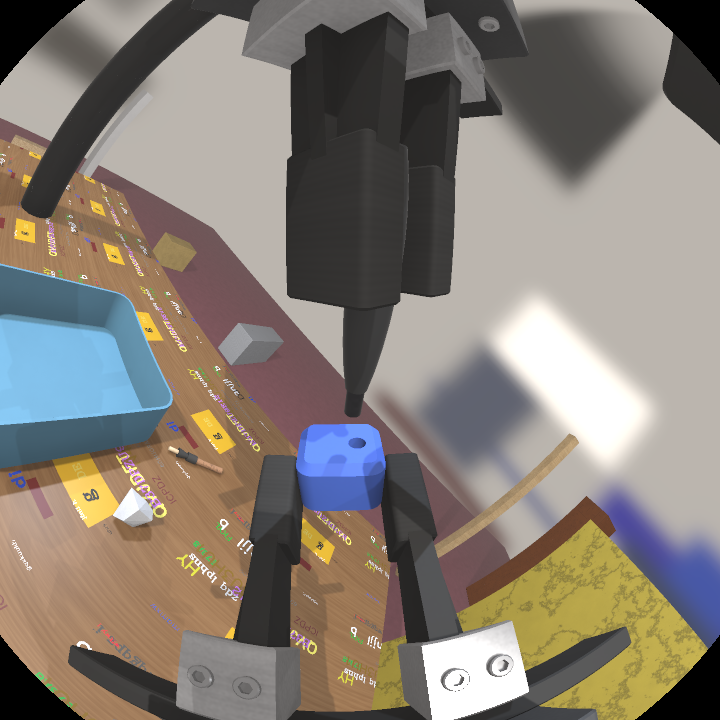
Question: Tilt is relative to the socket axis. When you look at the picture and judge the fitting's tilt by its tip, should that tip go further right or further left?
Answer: The tip should go further right.
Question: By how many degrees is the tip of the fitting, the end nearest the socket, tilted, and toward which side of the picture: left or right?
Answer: 6.2° to the left
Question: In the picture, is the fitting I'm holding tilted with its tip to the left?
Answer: Yes
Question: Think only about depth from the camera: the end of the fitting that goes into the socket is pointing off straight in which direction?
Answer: Away from the camera
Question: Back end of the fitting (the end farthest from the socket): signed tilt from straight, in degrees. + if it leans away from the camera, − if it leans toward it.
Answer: -7.8°
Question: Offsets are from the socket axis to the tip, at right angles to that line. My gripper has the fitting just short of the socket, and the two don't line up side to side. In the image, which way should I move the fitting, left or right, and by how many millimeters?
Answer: Right, 1.3 mm
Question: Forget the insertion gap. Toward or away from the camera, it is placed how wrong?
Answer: Too much toward the camera
